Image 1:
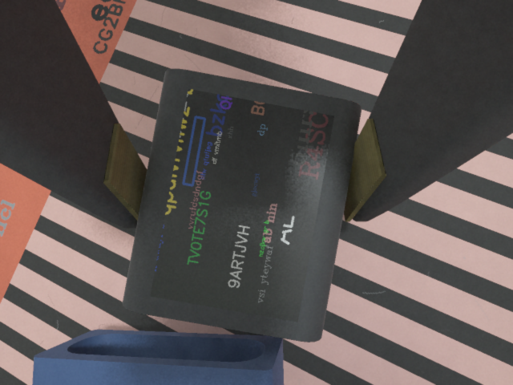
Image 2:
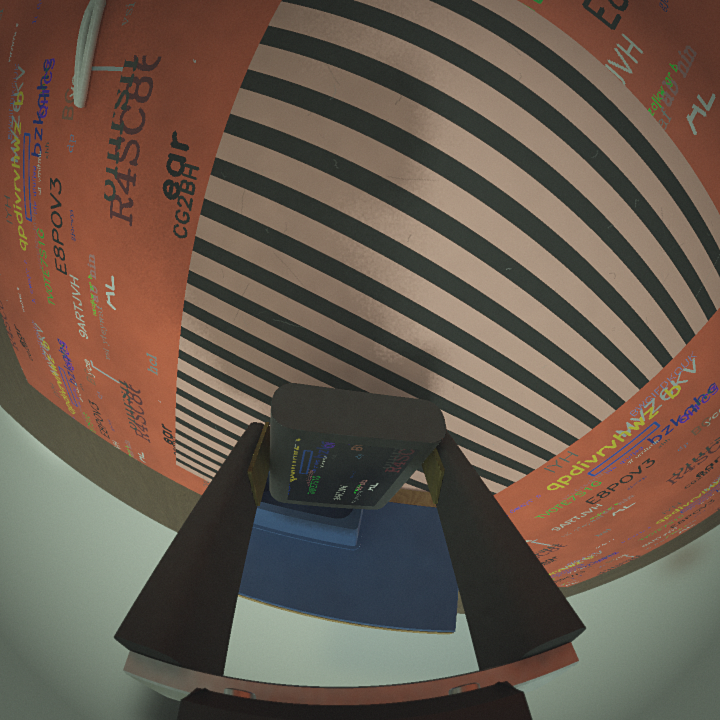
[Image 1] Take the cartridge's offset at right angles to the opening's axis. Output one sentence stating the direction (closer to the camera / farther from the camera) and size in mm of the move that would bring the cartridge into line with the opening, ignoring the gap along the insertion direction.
Move it 5.0 mm farther from the camera.
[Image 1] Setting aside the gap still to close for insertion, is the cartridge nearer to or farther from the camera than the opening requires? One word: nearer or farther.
nearer
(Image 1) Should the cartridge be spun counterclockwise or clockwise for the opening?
Clockwise
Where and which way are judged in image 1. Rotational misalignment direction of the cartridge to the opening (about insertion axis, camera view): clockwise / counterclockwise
counterclockwise
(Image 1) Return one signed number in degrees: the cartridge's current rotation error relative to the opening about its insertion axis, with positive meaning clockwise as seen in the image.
-12.1
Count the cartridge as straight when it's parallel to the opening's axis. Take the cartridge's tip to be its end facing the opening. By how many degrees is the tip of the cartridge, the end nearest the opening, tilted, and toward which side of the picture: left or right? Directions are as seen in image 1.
9.9° to the left
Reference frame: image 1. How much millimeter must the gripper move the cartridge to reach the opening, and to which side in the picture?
16.5 mm to the left
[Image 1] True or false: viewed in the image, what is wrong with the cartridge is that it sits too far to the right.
True
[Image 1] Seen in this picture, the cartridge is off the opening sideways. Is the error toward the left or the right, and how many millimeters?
Toward the right, 16.5 mm
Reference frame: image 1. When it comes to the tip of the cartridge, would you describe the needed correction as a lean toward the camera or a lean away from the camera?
Toward
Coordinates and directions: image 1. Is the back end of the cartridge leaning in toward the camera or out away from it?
toward
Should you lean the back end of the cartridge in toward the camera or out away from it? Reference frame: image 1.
away
